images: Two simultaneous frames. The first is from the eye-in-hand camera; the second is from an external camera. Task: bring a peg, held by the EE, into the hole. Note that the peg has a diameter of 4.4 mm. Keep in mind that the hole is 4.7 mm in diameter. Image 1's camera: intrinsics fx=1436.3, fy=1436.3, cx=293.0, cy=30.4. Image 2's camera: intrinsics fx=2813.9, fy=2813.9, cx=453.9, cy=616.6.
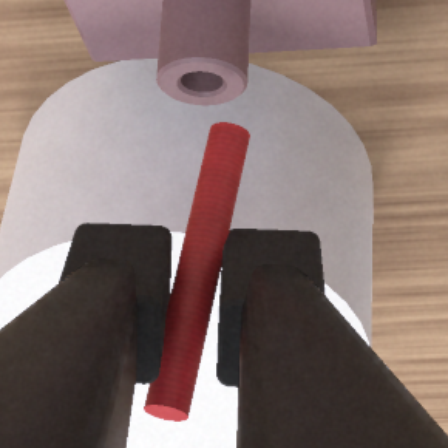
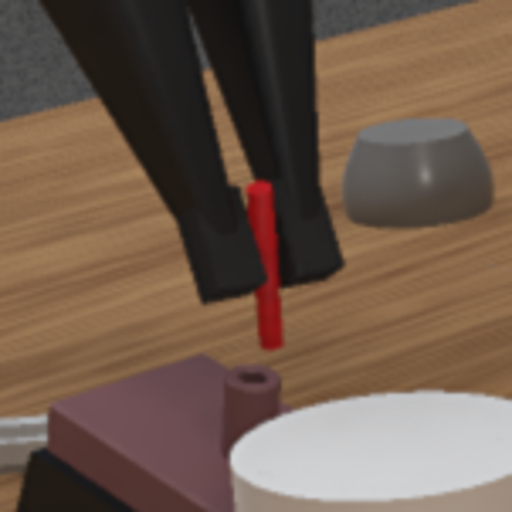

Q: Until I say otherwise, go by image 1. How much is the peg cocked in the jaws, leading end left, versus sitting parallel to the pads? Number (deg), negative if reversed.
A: -9
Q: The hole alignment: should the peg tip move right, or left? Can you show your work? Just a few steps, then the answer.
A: Leading end at [230, 132], hole at [201, 84]
Gap along the axis ≈ 5.8 mm
Pushed straight in, it lands at [232, 85]
Its miss has a component of 30.4 px right
Scale that way ≈ 9.19 px/mm
Offset = 30.4 / 9.19 = 3.3 mm
So: Left
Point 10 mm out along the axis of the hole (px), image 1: [196, 166]
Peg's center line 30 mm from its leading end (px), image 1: [168, 403]
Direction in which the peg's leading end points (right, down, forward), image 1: [0.17, -0.83, 0.53]
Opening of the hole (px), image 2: [253, 376]
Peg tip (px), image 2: [271, 343]
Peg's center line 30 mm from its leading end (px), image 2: [259, 193]
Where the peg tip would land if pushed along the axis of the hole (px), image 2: [269, 373]
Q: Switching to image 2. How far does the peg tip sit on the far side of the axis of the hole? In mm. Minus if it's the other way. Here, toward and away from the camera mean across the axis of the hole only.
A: 1.7
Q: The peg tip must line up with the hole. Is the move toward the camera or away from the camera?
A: Toward
